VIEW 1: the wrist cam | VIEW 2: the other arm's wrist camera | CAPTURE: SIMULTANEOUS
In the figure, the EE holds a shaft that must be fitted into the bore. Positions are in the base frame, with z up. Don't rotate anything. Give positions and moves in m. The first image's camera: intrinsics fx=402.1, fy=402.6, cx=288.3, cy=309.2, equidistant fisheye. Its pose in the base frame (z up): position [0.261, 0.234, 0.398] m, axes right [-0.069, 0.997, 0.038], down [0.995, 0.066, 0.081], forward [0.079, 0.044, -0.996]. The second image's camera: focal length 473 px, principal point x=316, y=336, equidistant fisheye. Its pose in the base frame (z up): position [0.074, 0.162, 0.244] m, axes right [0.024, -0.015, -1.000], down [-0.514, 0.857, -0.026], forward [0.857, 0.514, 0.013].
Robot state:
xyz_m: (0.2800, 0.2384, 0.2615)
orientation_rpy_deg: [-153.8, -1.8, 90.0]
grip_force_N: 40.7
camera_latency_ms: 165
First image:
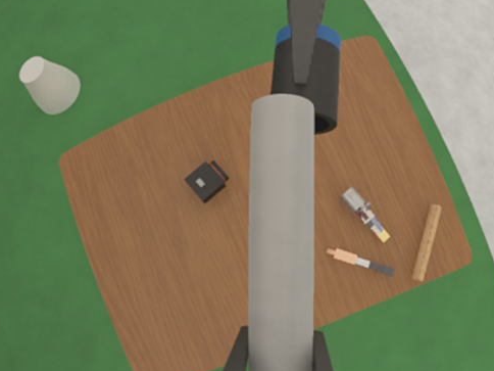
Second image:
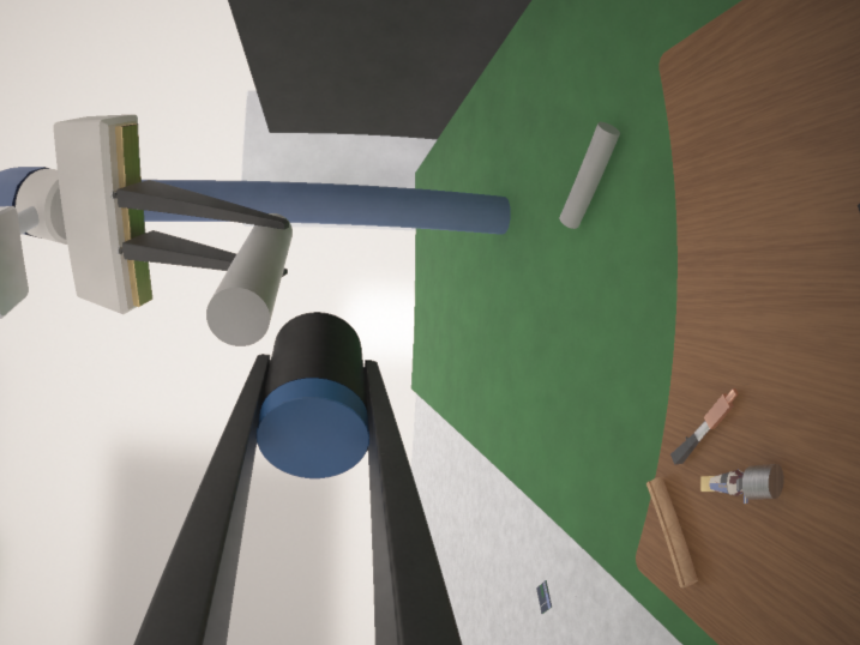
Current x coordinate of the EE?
0.2800

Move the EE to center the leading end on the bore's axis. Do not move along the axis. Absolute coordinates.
(0.2798, 0.2466, 0.2358)

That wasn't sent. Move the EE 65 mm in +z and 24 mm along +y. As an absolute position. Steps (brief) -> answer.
Now at (0.2800, 0.2384, 0.2615)
Move by (0.0000, 0.0240, 0.0650)
x: 0.2800 + 0.0000 = 0.2800
y: 0.2384 + 0.0240 = 0.2624
z: 0.2615 + 0.0650 = 0.3265
So: (0.2800, 0.2624, 0.3265)
